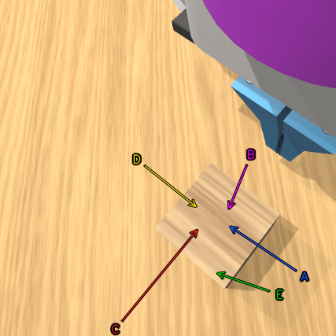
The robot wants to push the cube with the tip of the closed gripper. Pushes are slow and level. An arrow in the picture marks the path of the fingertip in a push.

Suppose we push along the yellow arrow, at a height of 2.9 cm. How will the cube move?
It slides along with almost no turn.
